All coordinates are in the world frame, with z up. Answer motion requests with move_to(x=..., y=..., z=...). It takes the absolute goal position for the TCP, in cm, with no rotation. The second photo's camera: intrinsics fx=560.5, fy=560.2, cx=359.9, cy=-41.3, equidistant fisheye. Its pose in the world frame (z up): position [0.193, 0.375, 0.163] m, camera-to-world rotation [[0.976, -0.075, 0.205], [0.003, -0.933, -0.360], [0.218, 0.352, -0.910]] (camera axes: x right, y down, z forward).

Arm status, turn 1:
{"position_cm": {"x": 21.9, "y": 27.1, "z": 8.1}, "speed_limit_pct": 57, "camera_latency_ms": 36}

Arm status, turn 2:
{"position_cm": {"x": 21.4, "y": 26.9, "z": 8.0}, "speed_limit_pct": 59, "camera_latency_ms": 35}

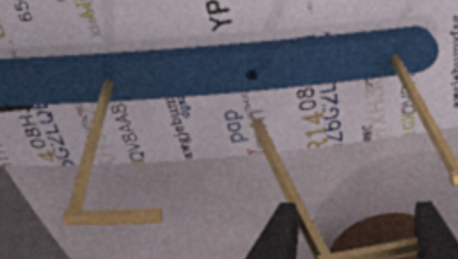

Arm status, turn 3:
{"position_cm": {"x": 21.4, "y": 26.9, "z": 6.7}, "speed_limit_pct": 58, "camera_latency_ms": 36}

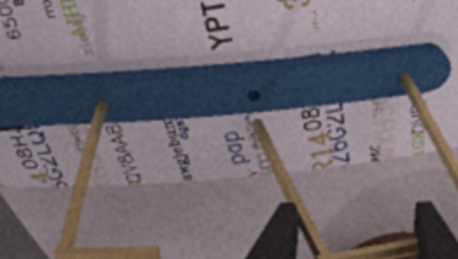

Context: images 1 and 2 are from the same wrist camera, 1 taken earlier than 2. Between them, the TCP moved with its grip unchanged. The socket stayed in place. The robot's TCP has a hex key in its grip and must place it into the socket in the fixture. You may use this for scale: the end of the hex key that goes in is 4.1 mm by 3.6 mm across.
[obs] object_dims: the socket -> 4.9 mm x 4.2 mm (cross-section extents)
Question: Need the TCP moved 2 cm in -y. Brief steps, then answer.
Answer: Now at {"x": 21.4, "y": 26.9, "z": 6.7}
Move by {"x": 0.0, "y": -2.0, "z": 0.0}
x: 21.4 + 0.0 = 21.4
y: 26.9 - 2.0 = 24.9
z: 6.7 + 0.0 = 6.7
Answer: move_to(x=21.4, y=24.9, z=6.7)
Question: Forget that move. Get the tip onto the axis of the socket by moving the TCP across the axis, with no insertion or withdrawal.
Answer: move_to(x=21.4, y=27.8, z=6.7)
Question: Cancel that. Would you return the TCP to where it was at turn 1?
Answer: move_to(x=21.9, y=27.1, z=8.1)
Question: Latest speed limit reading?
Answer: 58%
